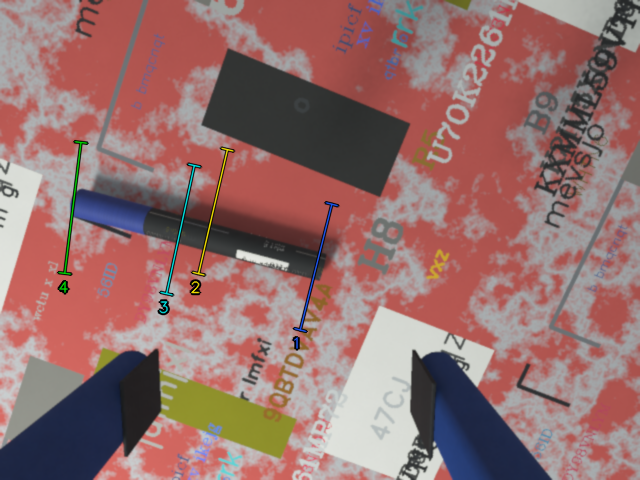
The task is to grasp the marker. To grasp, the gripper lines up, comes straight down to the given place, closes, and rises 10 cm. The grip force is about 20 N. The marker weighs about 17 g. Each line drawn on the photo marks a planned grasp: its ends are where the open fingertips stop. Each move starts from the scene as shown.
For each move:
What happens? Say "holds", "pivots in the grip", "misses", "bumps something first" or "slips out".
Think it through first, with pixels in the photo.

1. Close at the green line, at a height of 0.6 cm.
Open fingertips: [64, 273] and [80, 142]
Way in: clear.
The fingers overlap it by 1.0 cm from their tips.
Width at the pads: 1.5 cm
Once gripped, the pads press on it head-on.
Weight: about 17 g
Center of mass: [202, 235], 6.8 cm horizontally from the middle of where it's gripped
The pads can hold that.
Answer: holds

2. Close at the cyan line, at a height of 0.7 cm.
Open fingertips: [166, 293] and [194, 165]
Way in: clear.
The fingers overlap it by 0.9 cm from their tips.
Width at the pads: 1.5 cm
Once gripped, the pads press on it head-on.
Weight: about 17 g
Center of mass: [202, 235], 1.3 cm horizontally from the middle of where it's gripped
The pads can hold that.
Answer: holds
